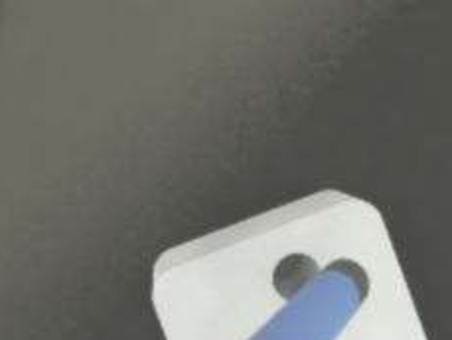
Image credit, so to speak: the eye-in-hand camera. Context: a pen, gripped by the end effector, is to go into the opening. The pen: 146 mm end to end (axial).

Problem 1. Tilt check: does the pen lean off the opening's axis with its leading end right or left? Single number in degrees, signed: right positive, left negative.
+19.3

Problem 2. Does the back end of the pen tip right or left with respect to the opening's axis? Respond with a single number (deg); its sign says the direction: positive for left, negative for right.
+19.3

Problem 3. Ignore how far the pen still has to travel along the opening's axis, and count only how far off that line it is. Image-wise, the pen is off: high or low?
High

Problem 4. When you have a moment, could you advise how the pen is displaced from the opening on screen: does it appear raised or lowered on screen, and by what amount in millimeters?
Raised, 2 mm

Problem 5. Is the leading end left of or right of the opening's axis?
right

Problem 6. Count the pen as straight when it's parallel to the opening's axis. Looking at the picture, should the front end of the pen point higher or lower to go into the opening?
lower

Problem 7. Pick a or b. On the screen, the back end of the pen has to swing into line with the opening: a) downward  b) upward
b

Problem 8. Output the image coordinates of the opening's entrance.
x=297, y=278

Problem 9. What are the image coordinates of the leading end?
x=345, y=283

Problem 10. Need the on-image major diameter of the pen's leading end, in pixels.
42

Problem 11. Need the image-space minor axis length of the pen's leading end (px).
40

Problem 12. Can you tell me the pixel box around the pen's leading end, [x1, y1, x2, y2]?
[324, 262, 366, 303]

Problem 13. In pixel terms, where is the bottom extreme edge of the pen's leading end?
x=345, y=303

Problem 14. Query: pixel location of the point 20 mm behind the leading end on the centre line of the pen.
x=326, y=303

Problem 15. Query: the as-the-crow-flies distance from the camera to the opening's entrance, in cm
24.3 cm

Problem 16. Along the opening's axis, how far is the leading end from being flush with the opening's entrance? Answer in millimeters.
Hard to tell when looking along the axis: roughly 3 to 28 mm. A side view would help.

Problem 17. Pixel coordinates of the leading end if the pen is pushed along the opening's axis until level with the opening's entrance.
x=330, y=270
